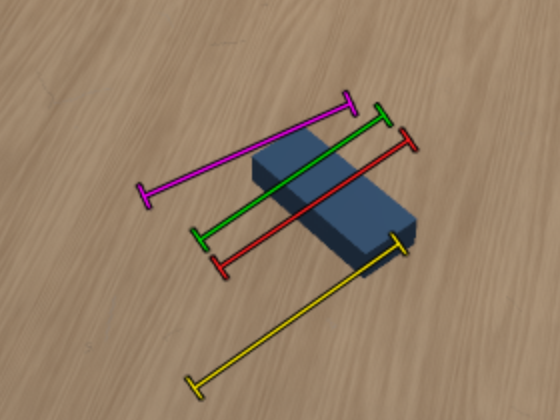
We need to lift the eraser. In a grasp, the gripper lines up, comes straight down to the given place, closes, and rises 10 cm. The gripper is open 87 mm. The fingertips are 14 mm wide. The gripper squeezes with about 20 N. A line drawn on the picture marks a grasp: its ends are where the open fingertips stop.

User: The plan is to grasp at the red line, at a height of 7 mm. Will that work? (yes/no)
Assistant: yes
